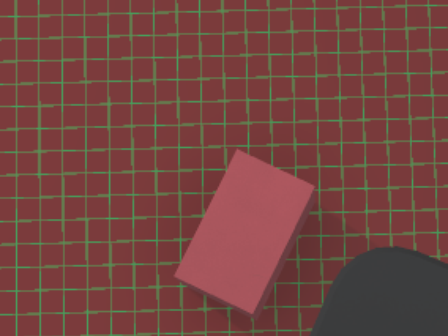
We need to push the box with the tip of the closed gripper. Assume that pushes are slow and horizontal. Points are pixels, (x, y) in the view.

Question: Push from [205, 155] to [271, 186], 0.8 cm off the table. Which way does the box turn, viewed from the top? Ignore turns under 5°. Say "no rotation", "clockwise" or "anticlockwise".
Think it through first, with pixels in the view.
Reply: In the view, it goes mostly right.
The center of mass is at [247, 237]. Projected to the push's height, it's at [248, 241].
The push's line passes above the center of mass.
Pushing right, above the center of mass, turns it clockwise.
Answer: clockwise
